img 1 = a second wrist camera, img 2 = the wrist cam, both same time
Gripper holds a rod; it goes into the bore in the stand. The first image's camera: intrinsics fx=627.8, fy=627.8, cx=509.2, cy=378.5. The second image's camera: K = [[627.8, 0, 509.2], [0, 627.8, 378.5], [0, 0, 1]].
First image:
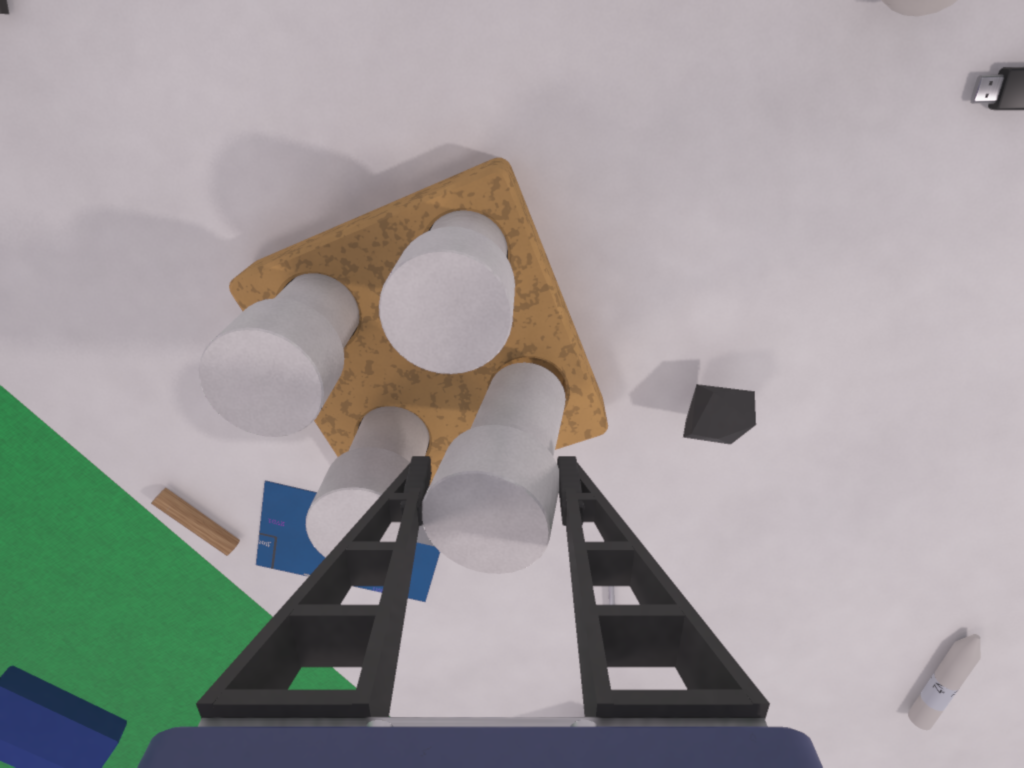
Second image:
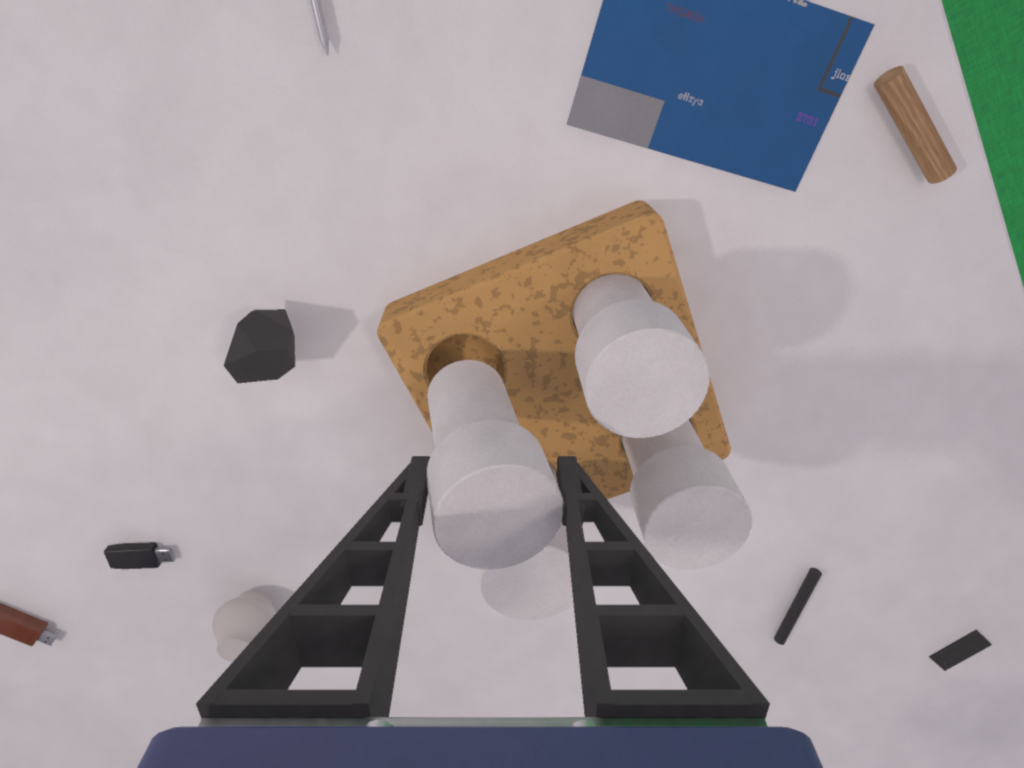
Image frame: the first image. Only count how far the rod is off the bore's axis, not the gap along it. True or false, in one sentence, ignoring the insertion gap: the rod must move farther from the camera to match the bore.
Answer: True, it must move farther from the camera.
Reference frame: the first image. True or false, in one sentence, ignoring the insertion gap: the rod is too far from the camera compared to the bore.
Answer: False, it is not too far from the camera.
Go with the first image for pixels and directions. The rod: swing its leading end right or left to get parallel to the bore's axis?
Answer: left
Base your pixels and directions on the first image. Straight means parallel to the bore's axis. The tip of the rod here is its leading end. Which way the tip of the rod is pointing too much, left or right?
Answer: It points too much to the right.
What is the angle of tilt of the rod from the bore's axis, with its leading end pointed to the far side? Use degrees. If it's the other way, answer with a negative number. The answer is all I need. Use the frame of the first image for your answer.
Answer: -0.3
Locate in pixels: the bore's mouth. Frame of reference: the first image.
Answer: (528, 392)
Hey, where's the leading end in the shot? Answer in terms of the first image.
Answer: (527, 394)
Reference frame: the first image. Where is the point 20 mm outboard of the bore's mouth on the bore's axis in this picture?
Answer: (528, 421)
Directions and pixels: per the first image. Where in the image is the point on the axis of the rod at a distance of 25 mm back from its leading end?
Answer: (515, 432)
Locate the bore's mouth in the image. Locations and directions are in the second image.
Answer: (465, 371)
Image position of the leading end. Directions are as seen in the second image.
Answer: (465, 392)
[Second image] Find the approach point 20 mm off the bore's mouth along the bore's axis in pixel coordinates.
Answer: (463, 398)
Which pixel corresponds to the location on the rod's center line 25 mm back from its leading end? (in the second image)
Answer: (475, 429)
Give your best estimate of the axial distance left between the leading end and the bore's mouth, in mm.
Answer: 8.2
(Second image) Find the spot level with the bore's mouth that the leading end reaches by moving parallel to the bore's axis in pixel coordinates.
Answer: (466, 381)
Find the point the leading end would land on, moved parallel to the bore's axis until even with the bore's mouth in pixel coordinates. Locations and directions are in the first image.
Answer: (527, 383)
